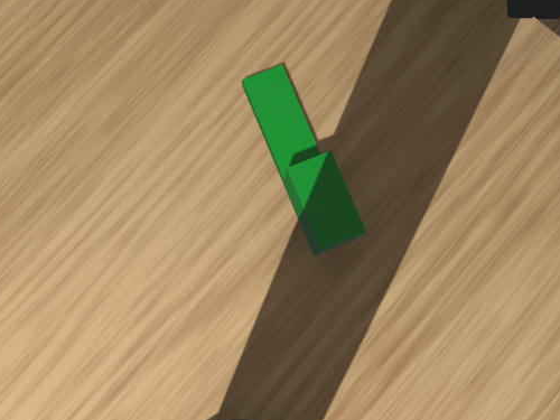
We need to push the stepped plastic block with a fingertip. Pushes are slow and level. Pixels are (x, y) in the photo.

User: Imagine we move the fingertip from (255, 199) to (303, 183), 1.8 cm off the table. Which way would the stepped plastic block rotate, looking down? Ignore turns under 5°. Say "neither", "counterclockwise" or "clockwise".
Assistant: neither
